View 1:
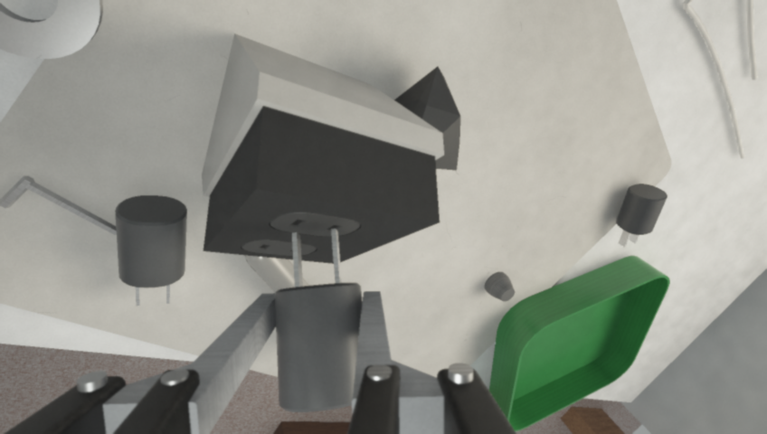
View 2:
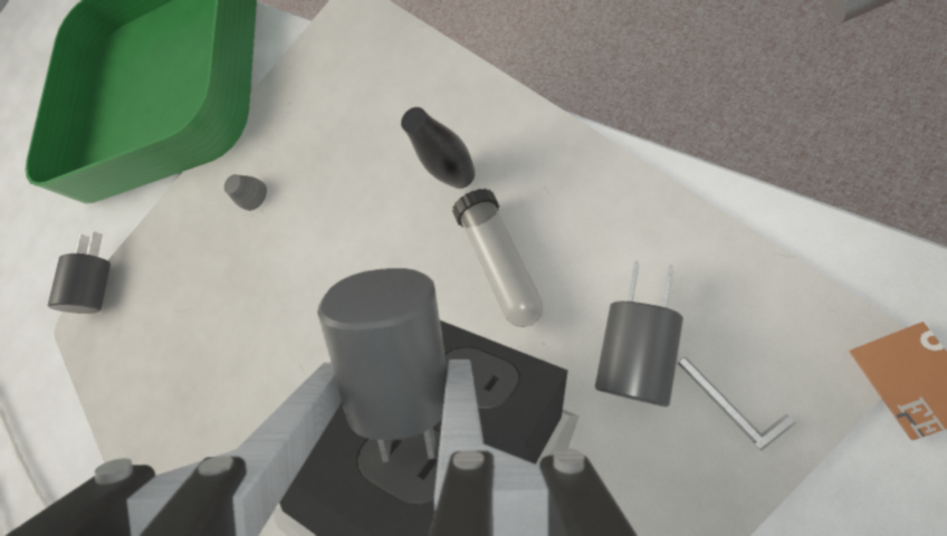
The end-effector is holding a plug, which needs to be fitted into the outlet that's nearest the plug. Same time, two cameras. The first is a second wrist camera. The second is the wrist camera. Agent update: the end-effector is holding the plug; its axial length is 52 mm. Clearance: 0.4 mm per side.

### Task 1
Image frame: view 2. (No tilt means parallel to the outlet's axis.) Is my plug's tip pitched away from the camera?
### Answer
No.
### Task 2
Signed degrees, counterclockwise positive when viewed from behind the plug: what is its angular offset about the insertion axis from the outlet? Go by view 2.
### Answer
+32
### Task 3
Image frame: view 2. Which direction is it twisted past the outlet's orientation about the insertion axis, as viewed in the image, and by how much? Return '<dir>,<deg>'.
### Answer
counterclockwise,32
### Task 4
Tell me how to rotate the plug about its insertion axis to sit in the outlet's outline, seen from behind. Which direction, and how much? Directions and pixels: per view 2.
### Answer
Clockwise, 32 degrees
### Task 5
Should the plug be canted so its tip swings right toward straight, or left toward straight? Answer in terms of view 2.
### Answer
Left
